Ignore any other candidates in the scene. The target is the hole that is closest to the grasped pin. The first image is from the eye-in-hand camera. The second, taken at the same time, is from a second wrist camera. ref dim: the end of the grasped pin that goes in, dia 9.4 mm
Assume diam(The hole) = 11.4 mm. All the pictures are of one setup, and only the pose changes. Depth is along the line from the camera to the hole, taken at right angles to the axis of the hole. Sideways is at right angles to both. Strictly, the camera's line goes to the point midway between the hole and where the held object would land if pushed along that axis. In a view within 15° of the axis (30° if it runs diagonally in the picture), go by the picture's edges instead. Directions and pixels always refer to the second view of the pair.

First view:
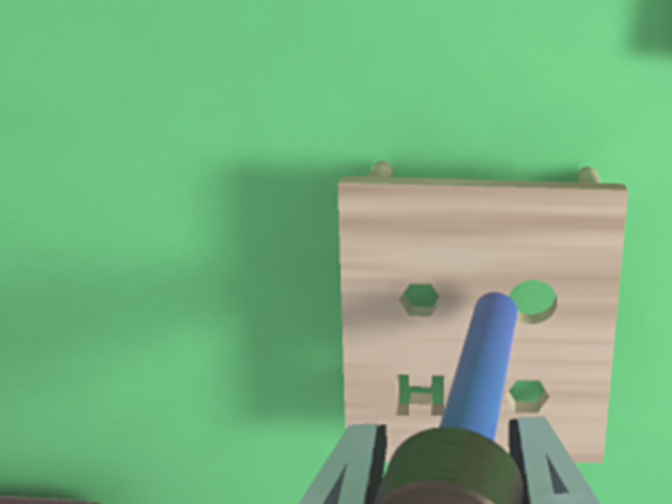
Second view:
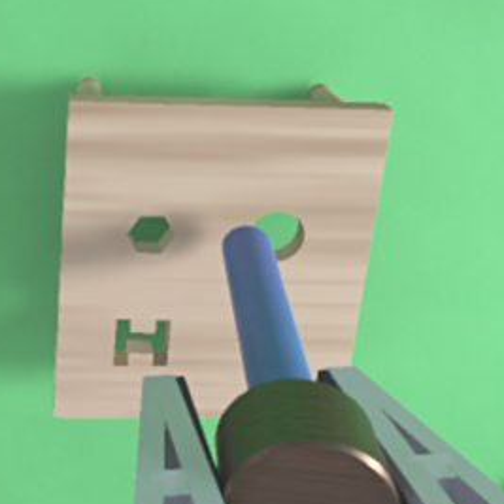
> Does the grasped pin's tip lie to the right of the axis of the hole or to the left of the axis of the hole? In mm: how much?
left, 6 mm
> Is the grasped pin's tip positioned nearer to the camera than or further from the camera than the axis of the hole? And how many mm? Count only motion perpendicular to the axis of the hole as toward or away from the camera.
nearer, 6 mm

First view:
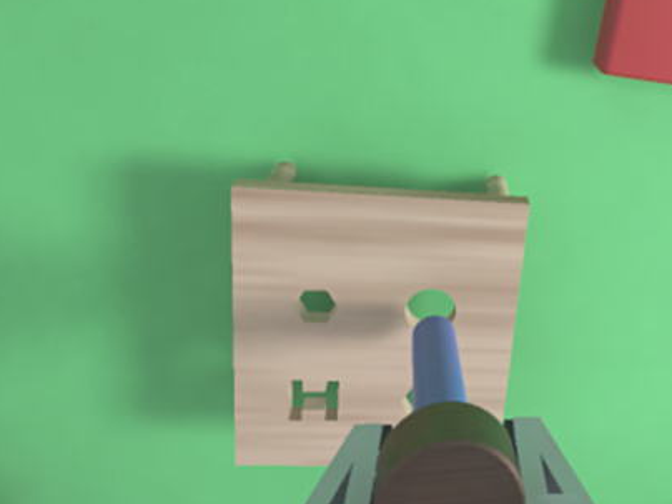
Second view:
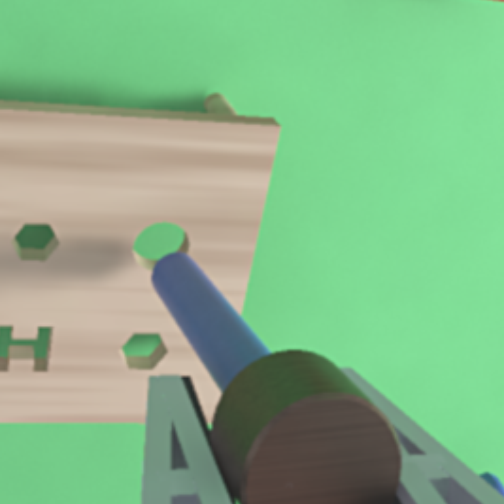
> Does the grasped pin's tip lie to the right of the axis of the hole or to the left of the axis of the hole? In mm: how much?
0 mm
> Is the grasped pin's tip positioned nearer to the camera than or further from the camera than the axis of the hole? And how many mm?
further, 1 mm

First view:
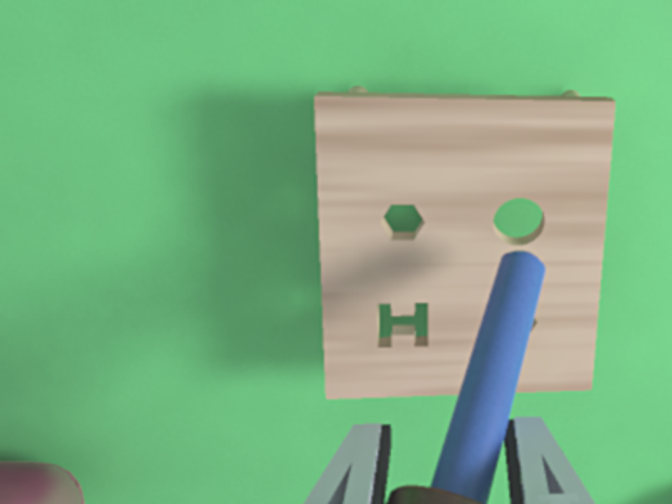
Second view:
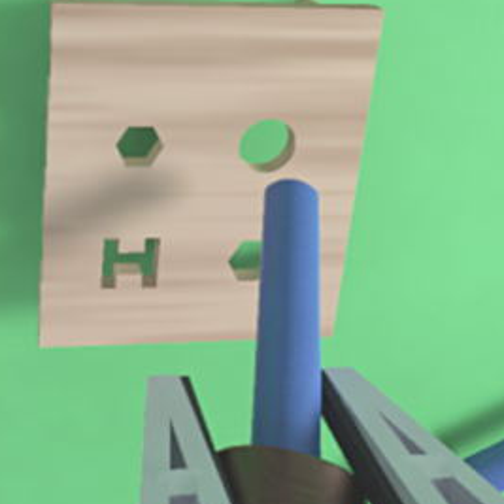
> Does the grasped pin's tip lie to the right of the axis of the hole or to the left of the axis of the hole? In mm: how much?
left, 2 mm
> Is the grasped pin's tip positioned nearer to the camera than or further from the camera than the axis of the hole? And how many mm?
further, 2 mm
